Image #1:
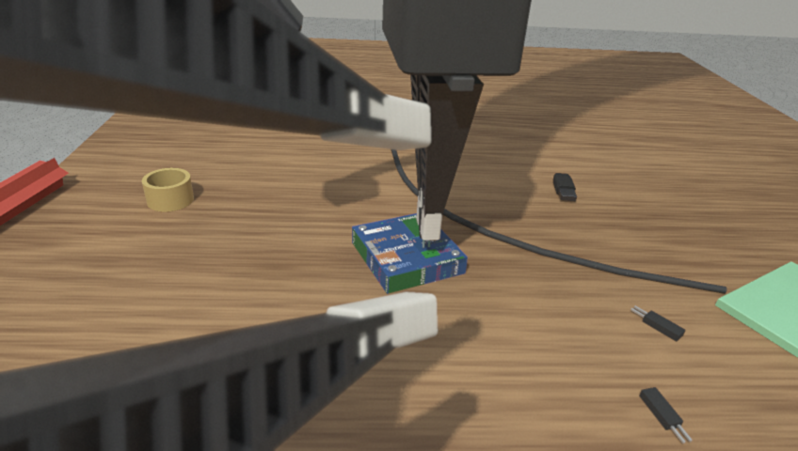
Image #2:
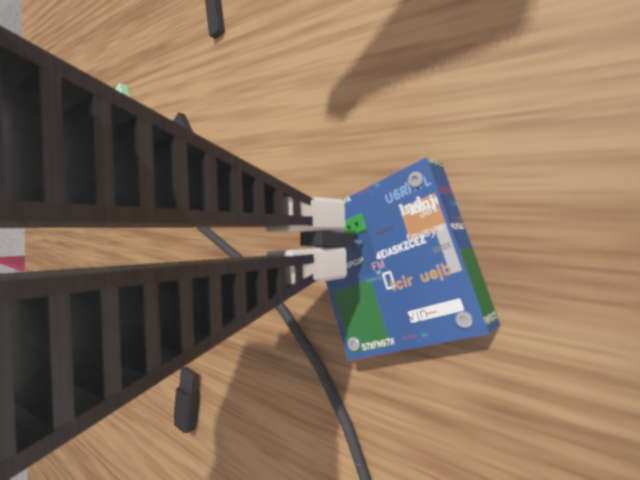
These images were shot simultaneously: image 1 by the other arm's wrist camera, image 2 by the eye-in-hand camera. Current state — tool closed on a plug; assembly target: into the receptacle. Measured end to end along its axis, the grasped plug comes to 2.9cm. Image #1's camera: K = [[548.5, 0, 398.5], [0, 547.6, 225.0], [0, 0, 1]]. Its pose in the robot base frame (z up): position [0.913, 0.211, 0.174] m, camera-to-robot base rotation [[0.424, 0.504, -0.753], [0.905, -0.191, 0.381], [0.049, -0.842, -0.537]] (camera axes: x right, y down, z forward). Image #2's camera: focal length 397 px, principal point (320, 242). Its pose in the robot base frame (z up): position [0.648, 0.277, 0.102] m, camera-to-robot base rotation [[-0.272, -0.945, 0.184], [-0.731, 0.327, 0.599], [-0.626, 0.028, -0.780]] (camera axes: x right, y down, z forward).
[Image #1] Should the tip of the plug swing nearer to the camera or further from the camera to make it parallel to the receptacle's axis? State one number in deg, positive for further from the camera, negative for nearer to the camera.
-5

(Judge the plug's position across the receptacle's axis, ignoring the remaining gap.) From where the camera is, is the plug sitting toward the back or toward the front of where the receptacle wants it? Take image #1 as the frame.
back

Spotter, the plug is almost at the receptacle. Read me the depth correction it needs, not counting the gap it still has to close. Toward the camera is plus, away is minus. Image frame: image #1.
+5.2 mm

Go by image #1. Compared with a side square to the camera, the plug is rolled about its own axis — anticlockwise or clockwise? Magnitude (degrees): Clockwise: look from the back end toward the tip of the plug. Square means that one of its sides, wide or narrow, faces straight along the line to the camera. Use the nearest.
Can't tell exactly from this view: probably between 16° clockwise and 38° anticlockwise. A closer look or another angle would help.

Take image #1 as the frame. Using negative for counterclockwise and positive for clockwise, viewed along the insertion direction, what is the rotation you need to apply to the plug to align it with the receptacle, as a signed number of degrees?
-18°

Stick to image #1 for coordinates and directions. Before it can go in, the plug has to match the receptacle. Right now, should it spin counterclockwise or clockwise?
counterclockwise

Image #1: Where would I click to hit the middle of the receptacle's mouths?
(430, 252)

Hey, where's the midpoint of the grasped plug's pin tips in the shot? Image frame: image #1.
(426, 246)

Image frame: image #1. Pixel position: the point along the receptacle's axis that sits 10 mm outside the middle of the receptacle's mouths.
(432, 239)

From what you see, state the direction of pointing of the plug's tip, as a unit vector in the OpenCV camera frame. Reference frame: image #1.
[0.03, 0.80, 0.60]

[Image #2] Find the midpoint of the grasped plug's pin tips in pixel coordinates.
(356, 242)

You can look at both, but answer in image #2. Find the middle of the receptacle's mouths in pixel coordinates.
(352, 226)

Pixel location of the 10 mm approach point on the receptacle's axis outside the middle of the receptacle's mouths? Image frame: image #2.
(335, 226)

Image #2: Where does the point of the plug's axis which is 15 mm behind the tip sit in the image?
(334, 240)

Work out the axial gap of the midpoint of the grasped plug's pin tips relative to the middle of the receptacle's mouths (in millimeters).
0.4

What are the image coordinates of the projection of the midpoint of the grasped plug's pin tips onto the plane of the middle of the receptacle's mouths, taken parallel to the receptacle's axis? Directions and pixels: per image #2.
(357, 242)

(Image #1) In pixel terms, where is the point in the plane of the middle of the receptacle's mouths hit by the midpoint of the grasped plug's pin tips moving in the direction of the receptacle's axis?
(426, 247)

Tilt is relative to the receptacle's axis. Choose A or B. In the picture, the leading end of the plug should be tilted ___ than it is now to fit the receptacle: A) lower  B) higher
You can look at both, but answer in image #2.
B

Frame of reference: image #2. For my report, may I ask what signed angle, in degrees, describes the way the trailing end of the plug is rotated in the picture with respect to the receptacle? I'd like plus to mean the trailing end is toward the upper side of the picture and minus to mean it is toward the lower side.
+4°

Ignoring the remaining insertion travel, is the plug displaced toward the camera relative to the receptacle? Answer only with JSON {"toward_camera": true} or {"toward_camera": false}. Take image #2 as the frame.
{"toward_camera": true}

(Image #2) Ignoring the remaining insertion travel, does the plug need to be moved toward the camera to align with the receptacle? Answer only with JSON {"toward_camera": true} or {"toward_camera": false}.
{"toward_camera": false}
